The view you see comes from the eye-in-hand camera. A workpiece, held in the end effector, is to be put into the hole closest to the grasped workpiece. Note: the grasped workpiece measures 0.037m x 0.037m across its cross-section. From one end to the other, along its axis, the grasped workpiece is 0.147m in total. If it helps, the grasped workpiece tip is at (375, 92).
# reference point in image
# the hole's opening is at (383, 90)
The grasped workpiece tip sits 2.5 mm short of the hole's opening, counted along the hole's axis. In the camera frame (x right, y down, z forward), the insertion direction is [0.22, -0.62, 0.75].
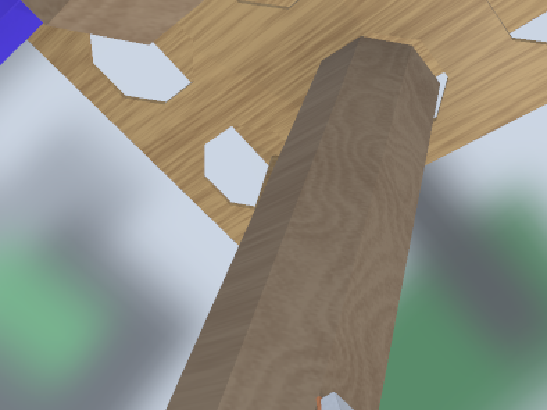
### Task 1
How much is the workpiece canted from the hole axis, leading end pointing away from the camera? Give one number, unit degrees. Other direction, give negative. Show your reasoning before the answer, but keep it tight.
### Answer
Leading end at (375, 92)
50 mm back along its center line: (343, 195)
If it were straight, that would be at (363, 187)
The difference has a component of 11.6 px further from the camera
At about 3.02 px/mm, that's 11.6 / 3.02 = 3.8 mm
Its tail end leans asin(3.8 / 50) = 4° that way, so its leading end points nearer to the camera
So: -4
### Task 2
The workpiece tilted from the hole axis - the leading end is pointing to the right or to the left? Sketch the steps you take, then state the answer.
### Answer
Leading end at (375, 92)
50 mm back along its center line: (343, 195)
If it were straight, that would be at (363, 187)
The difference has a component of 18.9 px to the left
At about 3.87 px/mm, that's 18.9 / 3.87 = 4.9 mm
Its tail end leans asin(4.9 / 50) = 6° that way, so its leading end points to the right
So: Right
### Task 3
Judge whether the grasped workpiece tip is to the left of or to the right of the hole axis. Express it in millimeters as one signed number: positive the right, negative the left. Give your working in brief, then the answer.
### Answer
Leading end at (375, 92), hole at (383, 90)
Gap along the axis ≈ 2.5 mm
Pushed straight in, it lands at (376, 88)
Its miss has a component of 7.4 px to the left
Scale that way ≈ 3.17 px/mm
Offset = 7.4 / 3.17 = 2.3 mm
So: -2.3
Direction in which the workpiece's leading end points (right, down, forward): [0.31, -0.67, 0.68]
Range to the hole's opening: 21.1 cm
